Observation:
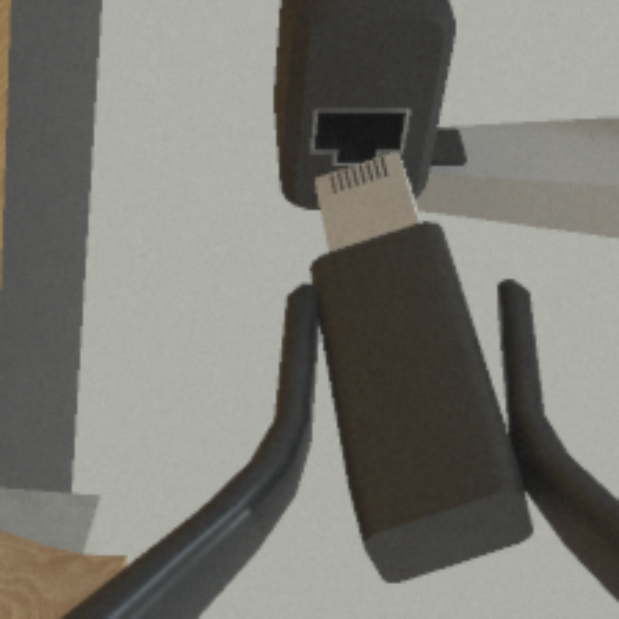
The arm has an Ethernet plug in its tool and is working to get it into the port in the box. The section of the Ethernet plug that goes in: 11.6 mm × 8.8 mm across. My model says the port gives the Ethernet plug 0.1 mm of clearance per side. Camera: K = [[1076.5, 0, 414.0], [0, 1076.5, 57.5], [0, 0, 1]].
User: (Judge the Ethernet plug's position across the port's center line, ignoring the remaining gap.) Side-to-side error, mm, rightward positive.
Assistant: -0.8 mm
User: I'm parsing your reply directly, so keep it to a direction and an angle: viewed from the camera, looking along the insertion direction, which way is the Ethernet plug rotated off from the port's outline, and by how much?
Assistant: counterclockwise 21°
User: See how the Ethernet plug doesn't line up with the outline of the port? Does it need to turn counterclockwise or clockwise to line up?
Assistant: clockwise
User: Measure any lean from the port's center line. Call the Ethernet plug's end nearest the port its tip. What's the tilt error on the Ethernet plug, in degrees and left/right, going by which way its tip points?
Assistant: 3° left
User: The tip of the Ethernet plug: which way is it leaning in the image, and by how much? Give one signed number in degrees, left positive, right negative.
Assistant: 3°
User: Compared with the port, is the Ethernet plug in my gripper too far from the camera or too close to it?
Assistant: It's too far from the camera.
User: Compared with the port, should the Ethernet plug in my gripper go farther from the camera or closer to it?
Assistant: It should go closer to the camera.
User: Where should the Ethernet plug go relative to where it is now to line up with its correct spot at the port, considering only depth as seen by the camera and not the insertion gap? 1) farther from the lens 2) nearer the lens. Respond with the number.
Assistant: 2
